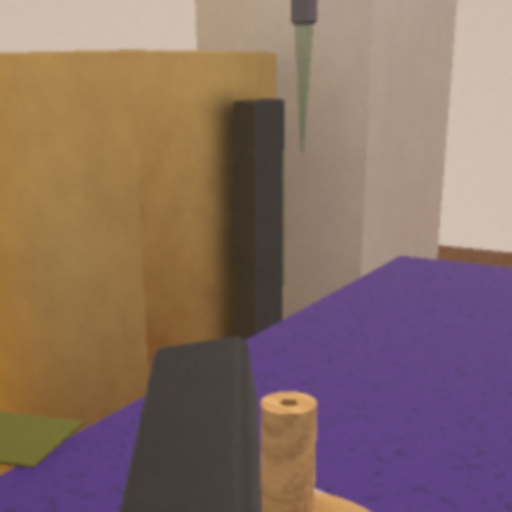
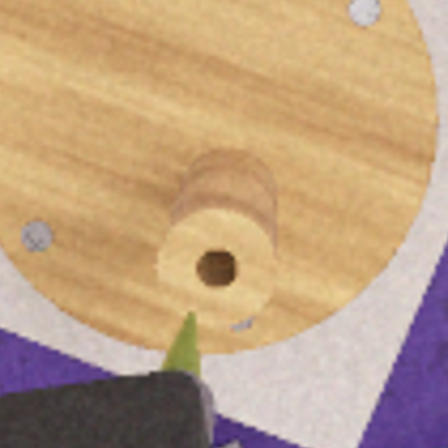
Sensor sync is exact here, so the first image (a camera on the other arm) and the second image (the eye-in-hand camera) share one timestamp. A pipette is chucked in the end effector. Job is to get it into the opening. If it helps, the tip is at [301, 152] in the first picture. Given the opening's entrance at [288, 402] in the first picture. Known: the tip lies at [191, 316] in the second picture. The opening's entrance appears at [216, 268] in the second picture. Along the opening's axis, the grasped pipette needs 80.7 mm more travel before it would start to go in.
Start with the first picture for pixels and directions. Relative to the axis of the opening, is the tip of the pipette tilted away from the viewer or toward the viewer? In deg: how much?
0 degrees
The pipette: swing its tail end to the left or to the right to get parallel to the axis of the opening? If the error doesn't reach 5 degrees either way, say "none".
none
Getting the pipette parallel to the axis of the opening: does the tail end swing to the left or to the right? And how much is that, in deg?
0 degrees
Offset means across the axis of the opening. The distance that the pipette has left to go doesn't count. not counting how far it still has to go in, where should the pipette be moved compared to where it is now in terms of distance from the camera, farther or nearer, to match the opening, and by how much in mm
nearer, 11.0 mm
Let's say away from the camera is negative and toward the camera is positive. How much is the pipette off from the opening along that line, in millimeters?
-11.0 mm
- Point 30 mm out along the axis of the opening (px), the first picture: [289, 317]
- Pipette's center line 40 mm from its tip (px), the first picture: [304, 13]
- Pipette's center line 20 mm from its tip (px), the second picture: [182, 361]
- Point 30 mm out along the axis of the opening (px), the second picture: [210, 312]
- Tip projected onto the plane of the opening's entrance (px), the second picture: [214, 196]
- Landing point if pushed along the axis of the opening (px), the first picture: [298, 390]
